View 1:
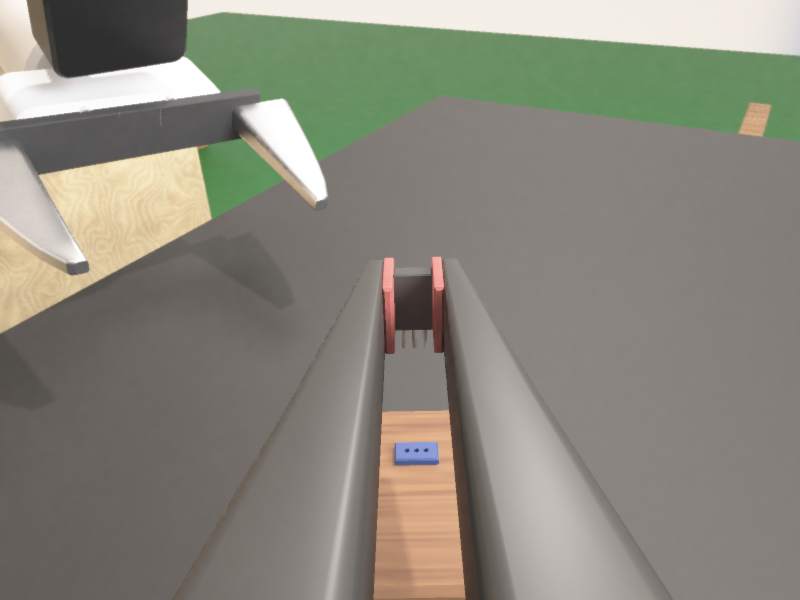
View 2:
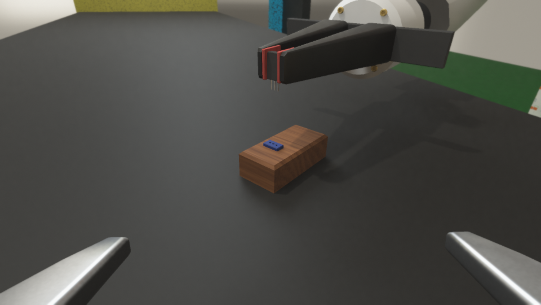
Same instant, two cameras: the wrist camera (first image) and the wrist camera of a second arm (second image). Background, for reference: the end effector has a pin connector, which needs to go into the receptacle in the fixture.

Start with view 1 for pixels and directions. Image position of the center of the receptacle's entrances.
[416, 450]

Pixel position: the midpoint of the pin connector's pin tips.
[414, 346]

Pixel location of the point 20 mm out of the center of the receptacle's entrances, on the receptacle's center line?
[415, 393]

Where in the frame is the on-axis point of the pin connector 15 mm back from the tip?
[413, 293]

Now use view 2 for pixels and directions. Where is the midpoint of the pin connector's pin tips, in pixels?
[274, 90]

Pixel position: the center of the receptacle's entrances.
[273, 143]

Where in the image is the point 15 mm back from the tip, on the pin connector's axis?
[275, 63]

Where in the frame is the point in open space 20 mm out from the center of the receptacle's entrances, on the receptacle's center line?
[274, 113]

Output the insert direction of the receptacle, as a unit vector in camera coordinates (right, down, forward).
[-0.02, 0.88, 0.48]

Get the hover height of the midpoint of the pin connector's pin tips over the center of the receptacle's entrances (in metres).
0.035

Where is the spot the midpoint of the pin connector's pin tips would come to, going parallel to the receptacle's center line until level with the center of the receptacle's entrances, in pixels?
[273, 143]

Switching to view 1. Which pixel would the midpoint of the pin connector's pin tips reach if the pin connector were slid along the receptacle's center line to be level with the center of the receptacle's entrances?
[416, 450]

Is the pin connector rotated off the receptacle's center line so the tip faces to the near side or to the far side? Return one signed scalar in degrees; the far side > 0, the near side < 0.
0

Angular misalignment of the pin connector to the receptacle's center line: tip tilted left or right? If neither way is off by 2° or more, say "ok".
ok

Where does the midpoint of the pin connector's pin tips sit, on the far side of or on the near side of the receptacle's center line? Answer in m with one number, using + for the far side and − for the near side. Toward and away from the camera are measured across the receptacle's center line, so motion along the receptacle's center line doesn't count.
0.000

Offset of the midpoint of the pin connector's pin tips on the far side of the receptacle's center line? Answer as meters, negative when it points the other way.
0.000

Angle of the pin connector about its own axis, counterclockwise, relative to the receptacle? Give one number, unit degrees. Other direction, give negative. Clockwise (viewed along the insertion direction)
0

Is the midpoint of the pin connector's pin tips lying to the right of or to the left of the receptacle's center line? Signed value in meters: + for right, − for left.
0.000
